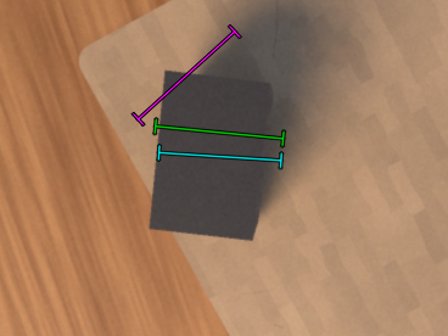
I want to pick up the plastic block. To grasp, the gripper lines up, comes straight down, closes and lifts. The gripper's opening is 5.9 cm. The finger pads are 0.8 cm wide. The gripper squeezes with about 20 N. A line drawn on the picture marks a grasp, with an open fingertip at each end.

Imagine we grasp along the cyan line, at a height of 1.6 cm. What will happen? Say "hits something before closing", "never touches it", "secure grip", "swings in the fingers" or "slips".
secure grip
